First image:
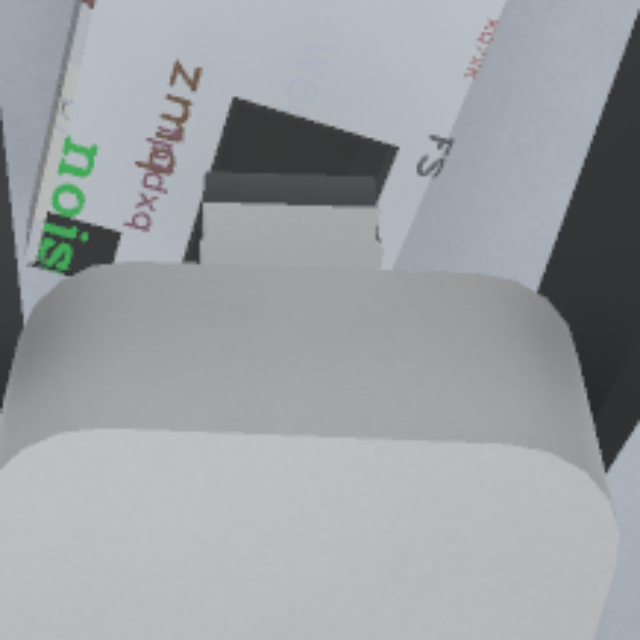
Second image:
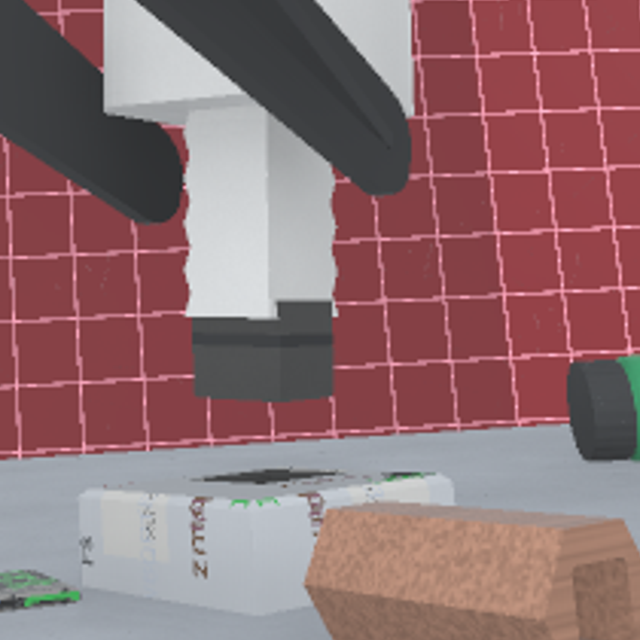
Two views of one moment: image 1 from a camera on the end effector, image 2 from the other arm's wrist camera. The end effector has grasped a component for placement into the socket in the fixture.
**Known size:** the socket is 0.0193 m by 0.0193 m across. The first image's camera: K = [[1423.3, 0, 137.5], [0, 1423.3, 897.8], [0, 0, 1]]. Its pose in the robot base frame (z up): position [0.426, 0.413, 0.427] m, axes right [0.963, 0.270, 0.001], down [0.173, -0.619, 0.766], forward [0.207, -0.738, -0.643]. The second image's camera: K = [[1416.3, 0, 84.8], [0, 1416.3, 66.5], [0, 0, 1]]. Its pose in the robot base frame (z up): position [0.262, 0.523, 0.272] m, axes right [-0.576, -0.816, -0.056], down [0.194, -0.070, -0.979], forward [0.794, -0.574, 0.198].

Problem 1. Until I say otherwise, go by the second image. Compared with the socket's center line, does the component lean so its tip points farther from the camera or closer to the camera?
farther
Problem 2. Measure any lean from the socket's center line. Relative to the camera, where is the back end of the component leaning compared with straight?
Toward the camera
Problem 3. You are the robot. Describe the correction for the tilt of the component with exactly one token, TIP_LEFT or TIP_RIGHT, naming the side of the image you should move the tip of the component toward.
TIP_RIGHT
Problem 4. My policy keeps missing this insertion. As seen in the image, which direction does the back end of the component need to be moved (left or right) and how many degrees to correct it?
Left, 4 degrees
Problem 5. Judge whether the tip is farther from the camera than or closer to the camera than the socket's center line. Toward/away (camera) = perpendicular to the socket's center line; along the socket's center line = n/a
closer
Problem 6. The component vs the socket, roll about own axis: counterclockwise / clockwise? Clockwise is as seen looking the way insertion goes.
counterclockwise
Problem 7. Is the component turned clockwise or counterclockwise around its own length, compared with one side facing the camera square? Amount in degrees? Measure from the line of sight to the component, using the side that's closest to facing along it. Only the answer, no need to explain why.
32° clockwise
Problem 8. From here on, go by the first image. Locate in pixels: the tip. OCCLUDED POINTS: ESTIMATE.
[283, 253]
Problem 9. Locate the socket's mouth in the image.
[286, 208]
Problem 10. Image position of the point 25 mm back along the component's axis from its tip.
[281, 367]
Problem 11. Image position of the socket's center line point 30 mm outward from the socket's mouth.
[305, 332]
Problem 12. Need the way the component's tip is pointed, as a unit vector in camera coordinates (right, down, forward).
[0.07, -0.77, 0.64]
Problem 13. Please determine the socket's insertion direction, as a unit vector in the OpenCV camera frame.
[0.00, -0.77, 0.64]
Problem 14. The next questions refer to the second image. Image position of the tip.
[263, 397]
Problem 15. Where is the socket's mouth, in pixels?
[266, 476]
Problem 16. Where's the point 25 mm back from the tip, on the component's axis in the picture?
[261, 261]
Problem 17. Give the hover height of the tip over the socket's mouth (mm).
14.3
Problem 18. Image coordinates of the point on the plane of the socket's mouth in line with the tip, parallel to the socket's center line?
[270, 477]
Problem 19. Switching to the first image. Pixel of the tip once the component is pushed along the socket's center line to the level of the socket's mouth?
[275, 198]
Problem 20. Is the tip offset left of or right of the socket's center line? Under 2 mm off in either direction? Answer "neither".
neither
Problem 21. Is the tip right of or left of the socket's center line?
left
